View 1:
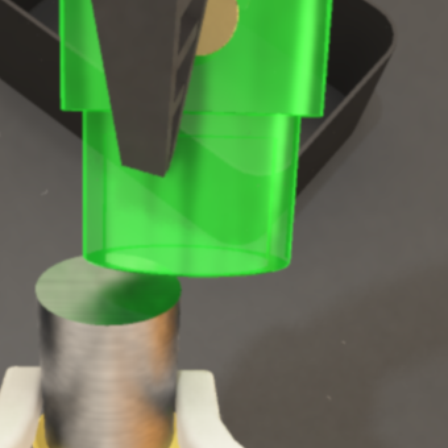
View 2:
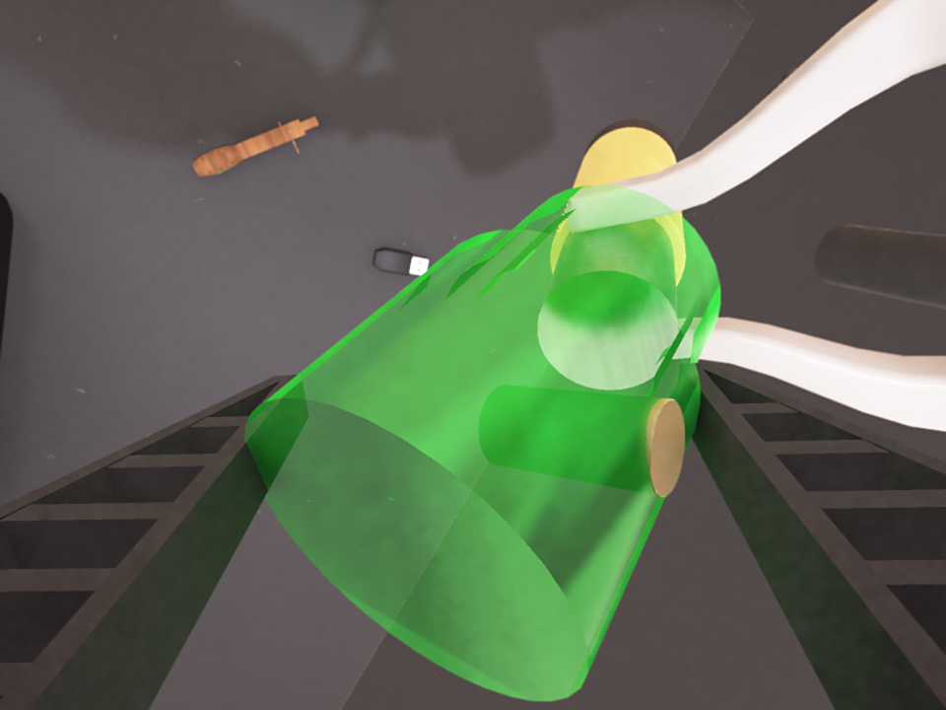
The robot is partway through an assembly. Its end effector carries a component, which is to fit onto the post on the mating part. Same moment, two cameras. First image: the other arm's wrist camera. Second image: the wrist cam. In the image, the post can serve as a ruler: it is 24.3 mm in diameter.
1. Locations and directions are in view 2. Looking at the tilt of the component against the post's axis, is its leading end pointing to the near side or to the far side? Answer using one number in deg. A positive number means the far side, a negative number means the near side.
-7
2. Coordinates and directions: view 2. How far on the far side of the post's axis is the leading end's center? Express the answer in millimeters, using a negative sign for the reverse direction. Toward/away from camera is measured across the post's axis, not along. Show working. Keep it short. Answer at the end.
View 2: leading end at (609, 286), post at (605, 333)
View 1: leading end at (186, 258), post at (108, 287)
Let g be the gap along the axis, d the offset away from view 2's camera, and s the offset to the right in view 2
s ≈ -0.5 mm
In view 2 it looks -7.2 mm out along the axis: 0.51 g + 0.86 d = -7.2
In view 1 it looks 4.4 mm out along the axis: 0.87 g + 0.19 d - 0.45 s = 4.4
Solving: g = 7.6 mm, d = -12.9 mm
Final answer: -12.9
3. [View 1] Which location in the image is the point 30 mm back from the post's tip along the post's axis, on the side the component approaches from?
(108, 105)
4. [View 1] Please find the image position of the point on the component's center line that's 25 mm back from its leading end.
(191, 90)
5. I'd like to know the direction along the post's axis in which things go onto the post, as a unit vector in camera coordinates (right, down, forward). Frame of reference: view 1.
[-0.03, 0.81, 0.59]
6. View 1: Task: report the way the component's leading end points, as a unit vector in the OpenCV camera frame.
[-0.02, 0.95, 0.30]
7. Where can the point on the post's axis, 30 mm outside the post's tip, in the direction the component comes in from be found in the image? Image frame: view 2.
(590, 447)
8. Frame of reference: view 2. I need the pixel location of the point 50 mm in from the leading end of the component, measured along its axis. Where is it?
(417, 534)
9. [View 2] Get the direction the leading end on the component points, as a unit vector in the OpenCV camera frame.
[0.53, -0.56, 0.64]
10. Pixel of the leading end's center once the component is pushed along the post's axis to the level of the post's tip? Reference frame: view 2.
(612, 266)
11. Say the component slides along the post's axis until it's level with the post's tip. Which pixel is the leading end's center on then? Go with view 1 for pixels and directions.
(183, 300)
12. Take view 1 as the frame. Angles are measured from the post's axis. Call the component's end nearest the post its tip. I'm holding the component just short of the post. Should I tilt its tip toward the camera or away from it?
Away from the camera.
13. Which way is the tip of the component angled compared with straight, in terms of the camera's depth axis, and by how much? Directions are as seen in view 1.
Toward the camera, 18°
